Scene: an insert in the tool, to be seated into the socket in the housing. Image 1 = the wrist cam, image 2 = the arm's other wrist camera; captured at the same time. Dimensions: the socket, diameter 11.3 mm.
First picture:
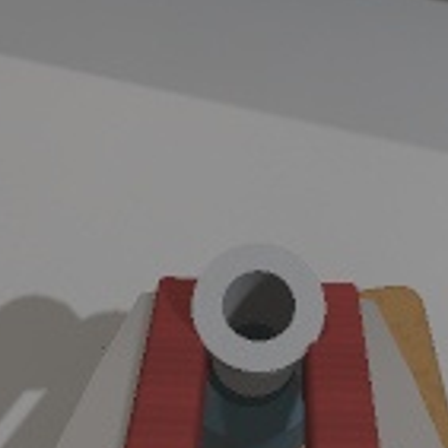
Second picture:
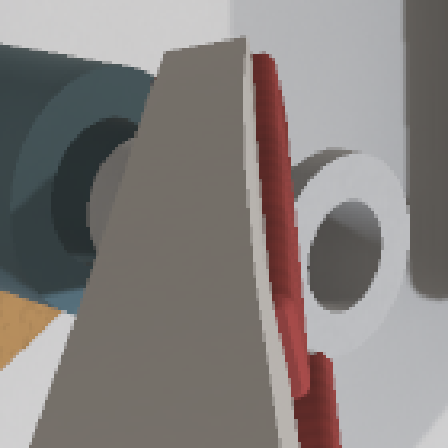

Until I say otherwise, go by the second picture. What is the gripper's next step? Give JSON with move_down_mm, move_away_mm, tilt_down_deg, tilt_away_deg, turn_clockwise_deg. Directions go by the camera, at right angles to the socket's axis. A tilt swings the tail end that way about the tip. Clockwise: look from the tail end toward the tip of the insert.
{"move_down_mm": -0.3, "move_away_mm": -0.4, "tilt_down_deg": 0, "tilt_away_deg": 0, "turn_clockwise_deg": 0}
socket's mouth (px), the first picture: [250, 360]
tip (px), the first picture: [254, 353]
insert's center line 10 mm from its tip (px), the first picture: [256, 331]
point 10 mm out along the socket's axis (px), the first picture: [251, 339]
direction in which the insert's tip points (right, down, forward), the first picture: [-0.03, 0.43, 0.90]
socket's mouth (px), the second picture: [108, 192]
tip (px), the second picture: [139, 203]
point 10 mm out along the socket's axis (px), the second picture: [203, 216]
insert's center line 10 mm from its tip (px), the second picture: [237, 229]
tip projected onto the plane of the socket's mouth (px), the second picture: [110, 196]
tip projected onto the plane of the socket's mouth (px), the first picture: [253, 360]
